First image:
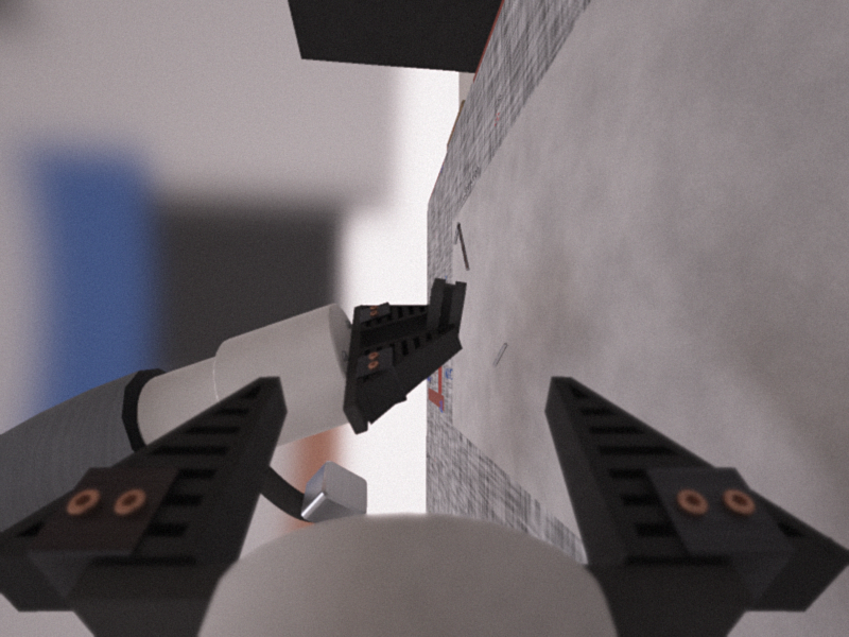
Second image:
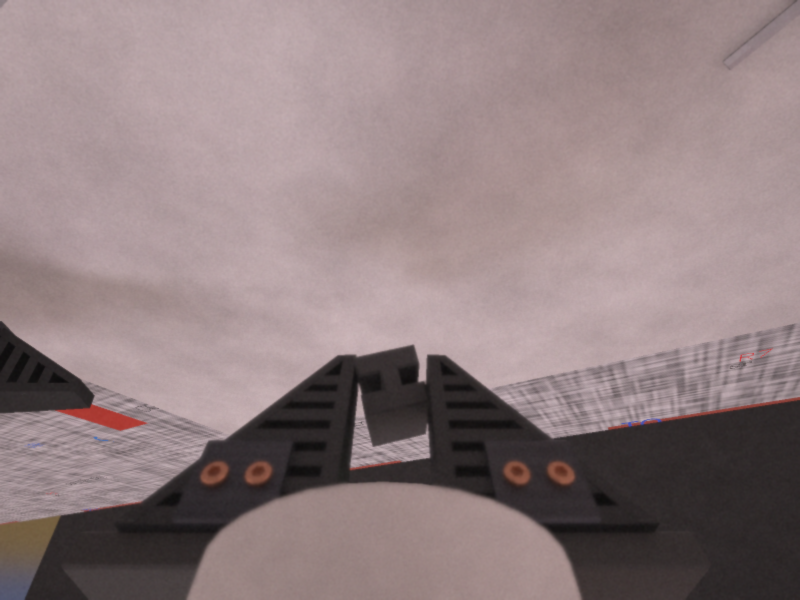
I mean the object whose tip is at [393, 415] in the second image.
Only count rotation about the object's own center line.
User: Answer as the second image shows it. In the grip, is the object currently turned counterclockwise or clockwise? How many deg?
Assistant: Counterclockwise, 13 degrees
